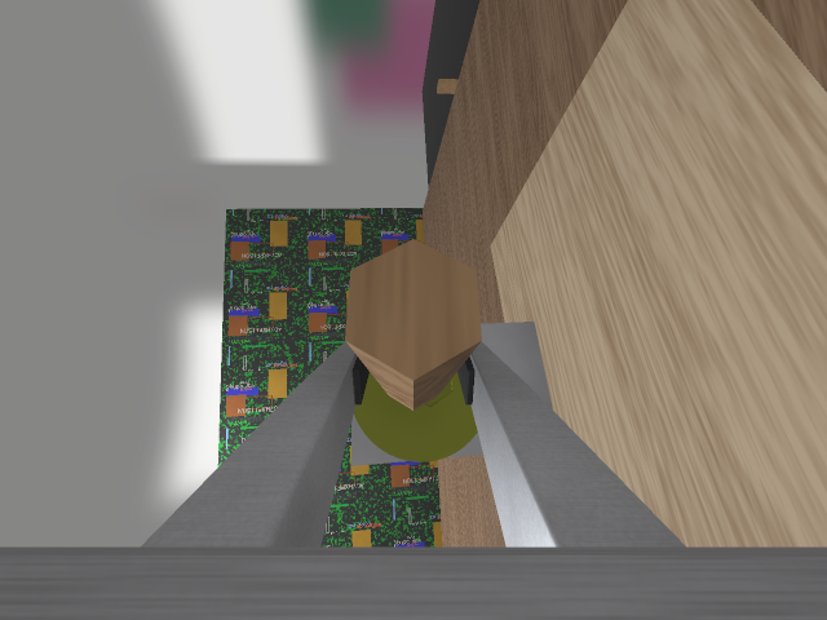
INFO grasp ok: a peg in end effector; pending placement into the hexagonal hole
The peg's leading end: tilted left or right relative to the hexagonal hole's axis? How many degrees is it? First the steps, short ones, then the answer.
Leading end at (413, 381)
50 mm back along its center line: (413, 368)
If it were straight, that would be at (421, 370)
The difference has a component of 7.8 px left
At about 1.87 px/mm, that's 7.8 / 1.87 = 4.2 mm
Its tail end leans asin(4.2 / 50) = 5° that way, so its leading end points right
Answer: right, 5°
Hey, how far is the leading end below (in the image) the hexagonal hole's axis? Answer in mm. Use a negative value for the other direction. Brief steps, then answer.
Leading end at (413, 381), hexagonal hole at (428, 377)
Gap along the axis ≈ 10.6 mm
Pushed straight in, it lands at (412, 383)
Its miss has a component of 6.0 px down in the image
Scale that way ≈ 1.42 px/mm
Offset = 6.0 / 1.42 = 4.2 mm
Answer: 4.2
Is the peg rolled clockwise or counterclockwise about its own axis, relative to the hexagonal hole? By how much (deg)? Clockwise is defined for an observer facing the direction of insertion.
clockwise, 4°
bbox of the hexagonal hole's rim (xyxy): [404, 352, 452, 404]
